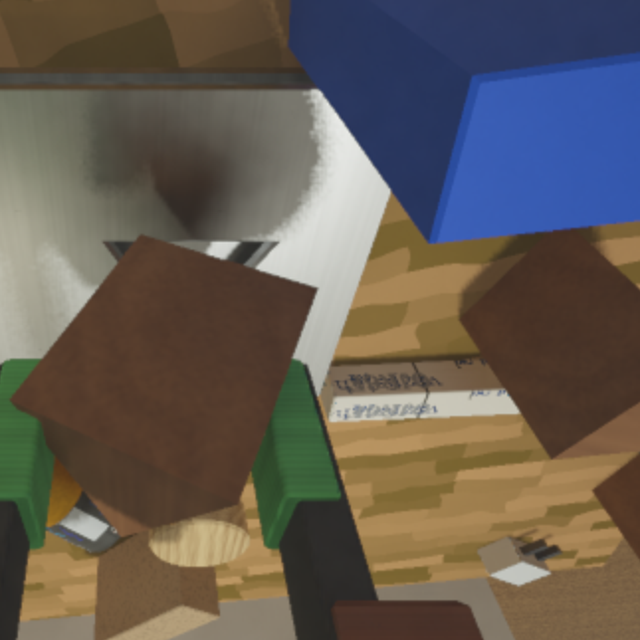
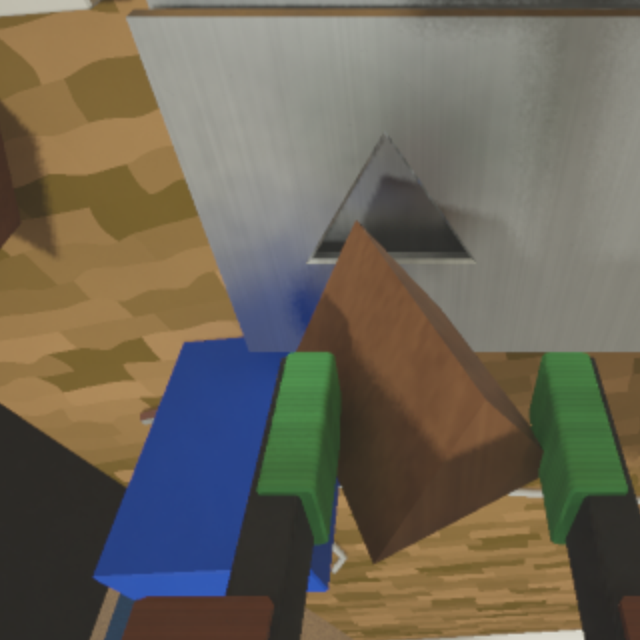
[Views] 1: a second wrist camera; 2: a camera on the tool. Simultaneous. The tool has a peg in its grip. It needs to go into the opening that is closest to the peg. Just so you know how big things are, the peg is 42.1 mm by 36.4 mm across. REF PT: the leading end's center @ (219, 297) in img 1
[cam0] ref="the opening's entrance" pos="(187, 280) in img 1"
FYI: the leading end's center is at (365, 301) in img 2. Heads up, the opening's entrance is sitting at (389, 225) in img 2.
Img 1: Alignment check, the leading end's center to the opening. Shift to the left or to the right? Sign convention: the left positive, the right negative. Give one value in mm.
7

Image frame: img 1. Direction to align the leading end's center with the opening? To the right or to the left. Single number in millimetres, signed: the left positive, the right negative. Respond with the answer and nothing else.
7

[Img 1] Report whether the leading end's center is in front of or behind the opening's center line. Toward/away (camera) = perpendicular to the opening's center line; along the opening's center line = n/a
in front

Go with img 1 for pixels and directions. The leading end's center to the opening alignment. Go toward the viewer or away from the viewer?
away

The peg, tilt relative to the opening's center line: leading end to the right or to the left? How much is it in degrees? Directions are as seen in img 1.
right, 27°

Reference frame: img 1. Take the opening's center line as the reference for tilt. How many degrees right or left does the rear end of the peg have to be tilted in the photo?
27° right.
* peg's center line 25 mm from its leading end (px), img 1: (177, 373)
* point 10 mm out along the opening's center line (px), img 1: (190, 305)
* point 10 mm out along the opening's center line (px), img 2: (388, 252)
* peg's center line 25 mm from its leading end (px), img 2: (410, 374)
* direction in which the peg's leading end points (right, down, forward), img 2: [-0.45, -0.59, 0.67]
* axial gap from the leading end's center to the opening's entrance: 17 mm
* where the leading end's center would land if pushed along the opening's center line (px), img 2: (369, 252)
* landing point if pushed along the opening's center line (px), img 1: (211, 253)

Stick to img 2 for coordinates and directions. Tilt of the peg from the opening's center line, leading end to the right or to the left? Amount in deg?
left, 26°

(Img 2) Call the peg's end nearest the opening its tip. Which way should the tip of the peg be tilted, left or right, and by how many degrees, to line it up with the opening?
Right, 26 degrees
